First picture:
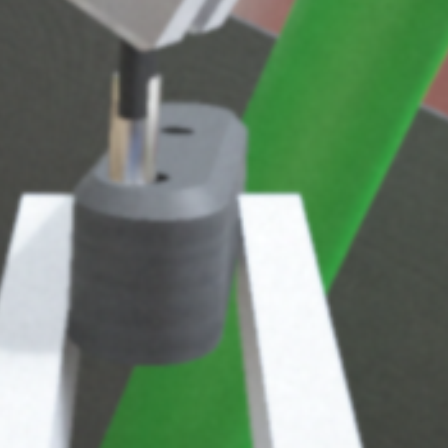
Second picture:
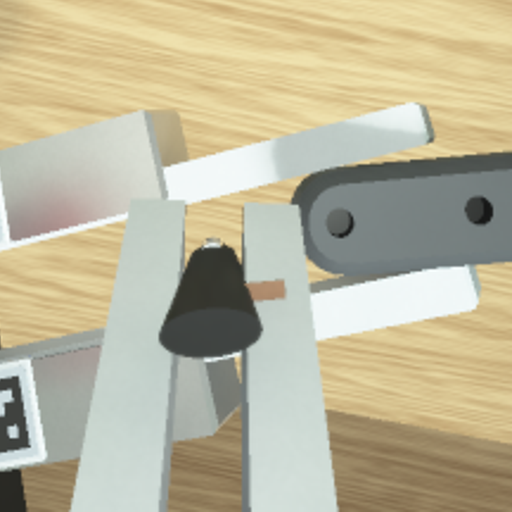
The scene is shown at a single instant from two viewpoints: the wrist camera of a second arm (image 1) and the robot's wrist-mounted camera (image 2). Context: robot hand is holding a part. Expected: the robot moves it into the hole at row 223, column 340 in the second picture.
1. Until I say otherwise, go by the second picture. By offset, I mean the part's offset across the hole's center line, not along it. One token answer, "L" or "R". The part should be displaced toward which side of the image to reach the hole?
R

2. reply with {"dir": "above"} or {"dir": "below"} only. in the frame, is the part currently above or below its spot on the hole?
{"dir": "below"}

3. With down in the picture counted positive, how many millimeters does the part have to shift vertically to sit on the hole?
-3 mm
